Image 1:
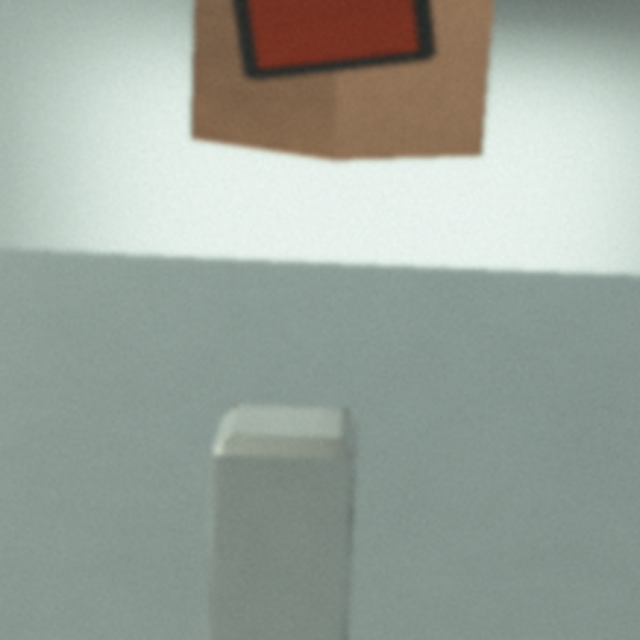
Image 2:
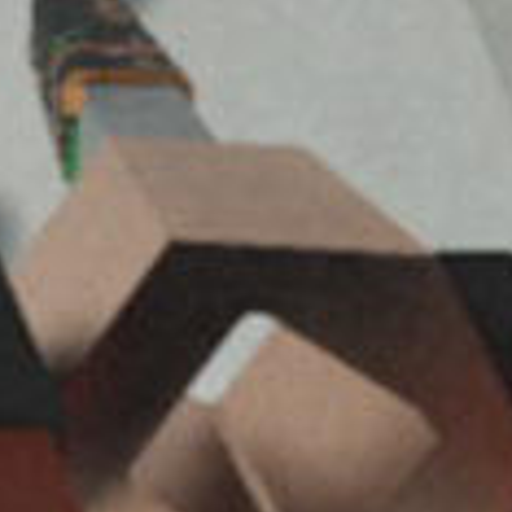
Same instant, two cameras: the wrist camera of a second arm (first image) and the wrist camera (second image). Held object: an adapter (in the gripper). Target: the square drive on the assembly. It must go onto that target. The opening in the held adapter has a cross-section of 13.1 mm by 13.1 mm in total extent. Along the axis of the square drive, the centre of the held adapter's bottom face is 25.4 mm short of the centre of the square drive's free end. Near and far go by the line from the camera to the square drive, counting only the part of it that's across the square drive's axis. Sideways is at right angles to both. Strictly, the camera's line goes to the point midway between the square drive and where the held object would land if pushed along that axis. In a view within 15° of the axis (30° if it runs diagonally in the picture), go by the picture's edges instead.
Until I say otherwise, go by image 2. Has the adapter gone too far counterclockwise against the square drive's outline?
No
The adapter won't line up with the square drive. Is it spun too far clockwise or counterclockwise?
It's spun 31° too far clockwise.
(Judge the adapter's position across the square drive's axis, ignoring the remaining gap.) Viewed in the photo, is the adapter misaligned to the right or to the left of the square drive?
Left
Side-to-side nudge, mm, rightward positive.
1.7 mm
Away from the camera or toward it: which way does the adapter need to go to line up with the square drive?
away
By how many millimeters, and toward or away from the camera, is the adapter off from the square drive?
4.9 mm toward the camera.
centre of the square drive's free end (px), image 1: (288, 420)
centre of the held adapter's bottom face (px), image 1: (340, 137)
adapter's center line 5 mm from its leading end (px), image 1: (342, 82)
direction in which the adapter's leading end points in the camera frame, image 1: [-0.06, 0.98, 0.20]
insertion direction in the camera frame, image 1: [-0.05, 0.98, 0.17]
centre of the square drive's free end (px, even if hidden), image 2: (190, 253)
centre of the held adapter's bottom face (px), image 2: (189, 298)
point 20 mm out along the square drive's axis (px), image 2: (226, 321)
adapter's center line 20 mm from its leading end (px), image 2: (243, 390)
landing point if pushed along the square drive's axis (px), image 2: (150, 215)
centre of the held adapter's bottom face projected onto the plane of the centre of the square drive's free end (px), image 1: (328, 411)
